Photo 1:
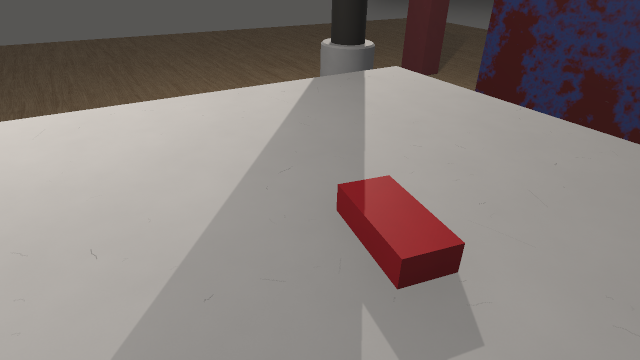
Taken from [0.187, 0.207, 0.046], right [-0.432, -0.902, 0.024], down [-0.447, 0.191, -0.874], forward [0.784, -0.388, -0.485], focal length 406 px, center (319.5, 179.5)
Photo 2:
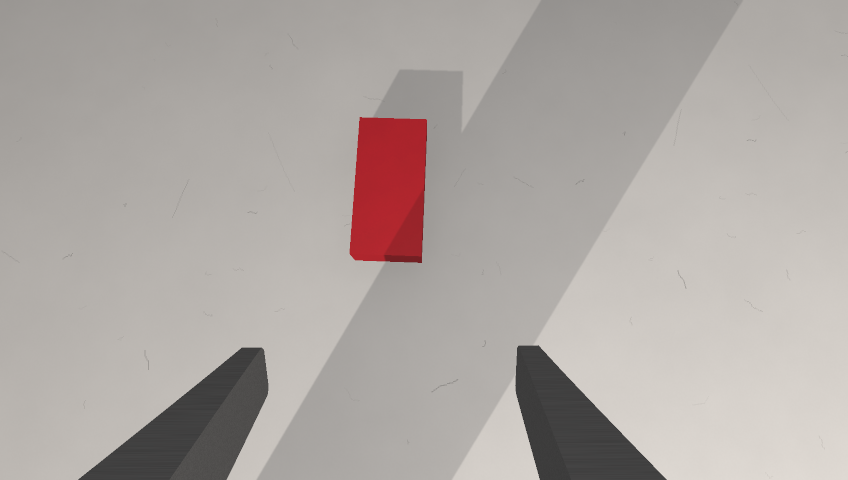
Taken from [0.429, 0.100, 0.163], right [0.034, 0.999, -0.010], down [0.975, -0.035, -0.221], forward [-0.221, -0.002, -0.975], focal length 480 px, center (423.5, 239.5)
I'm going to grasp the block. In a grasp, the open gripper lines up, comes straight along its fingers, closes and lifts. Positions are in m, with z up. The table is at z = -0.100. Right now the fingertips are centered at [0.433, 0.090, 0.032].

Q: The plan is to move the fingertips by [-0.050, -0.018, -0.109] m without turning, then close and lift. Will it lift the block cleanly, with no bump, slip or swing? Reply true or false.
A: false

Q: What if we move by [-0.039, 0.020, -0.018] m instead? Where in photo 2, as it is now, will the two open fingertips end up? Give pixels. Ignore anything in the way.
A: [351, 237] and [558, 235]

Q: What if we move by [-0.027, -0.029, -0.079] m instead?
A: [261, 299] and [412, 298]

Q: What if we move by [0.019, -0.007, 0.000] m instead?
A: [237, 448] and [495, 446]

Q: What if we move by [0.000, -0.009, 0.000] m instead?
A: [231, 369] and [480, 368]
